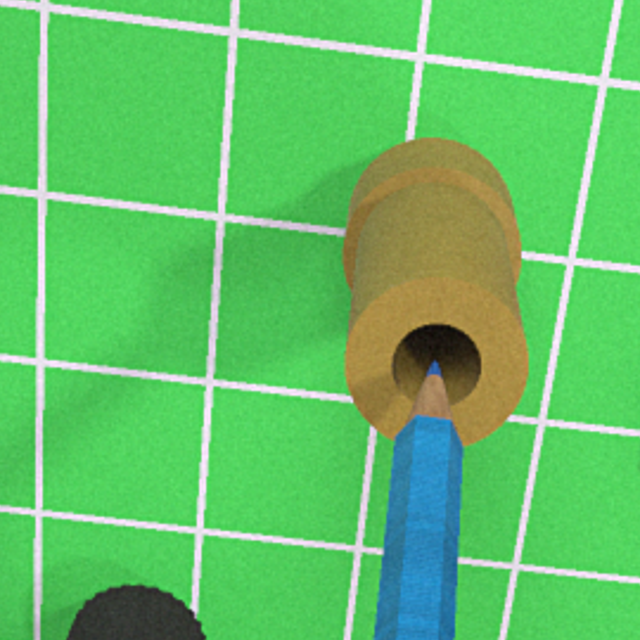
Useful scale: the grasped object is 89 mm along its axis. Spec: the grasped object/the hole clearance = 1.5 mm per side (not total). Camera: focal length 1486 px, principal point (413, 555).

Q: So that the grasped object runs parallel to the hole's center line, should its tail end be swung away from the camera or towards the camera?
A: Towards
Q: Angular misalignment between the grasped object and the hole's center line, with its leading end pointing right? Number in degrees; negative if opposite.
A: 4
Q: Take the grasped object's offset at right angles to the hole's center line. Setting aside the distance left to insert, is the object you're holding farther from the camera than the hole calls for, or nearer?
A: Nearer
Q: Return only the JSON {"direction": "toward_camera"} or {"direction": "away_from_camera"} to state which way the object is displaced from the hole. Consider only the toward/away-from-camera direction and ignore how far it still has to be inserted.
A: {"direction": "toward_camera"}
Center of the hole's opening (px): (436, 366)
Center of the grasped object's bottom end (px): (435, 364)
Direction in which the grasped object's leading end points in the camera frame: [0.05, -0.65, 0.76]
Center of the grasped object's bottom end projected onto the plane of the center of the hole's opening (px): (434, 356)
